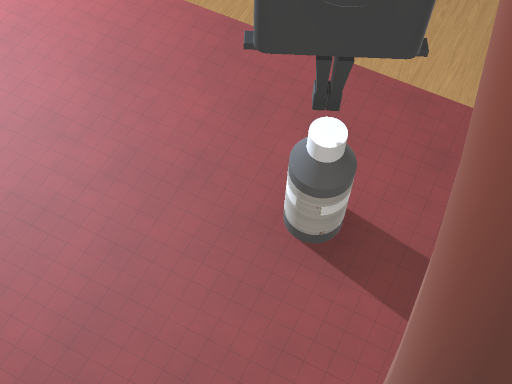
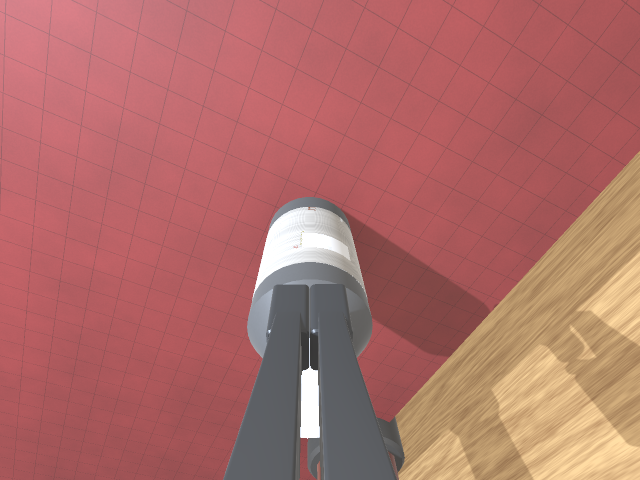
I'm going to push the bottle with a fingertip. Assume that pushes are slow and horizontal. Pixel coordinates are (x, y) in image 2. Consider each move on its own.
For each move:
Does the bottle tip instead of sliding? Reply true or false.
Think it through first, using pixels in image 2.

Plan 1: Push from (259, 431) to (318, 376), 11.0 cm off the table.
Center of mass: (310, 282)
The push is 11.0 cm up, and the edge of the base is 2.6 cm past the center of mass.
Tipping takes table friction over about 0.2, and most tables have more.
Answer: true

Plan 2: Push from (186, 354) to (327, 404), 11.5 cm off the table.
Center of mass: (310, 282)
The push is 11.5 cm up, and the edge of the base is 2.6 cm past the center of mass.
Tipping takes table friction over about 0.2, and most tables have more.
Answer: true
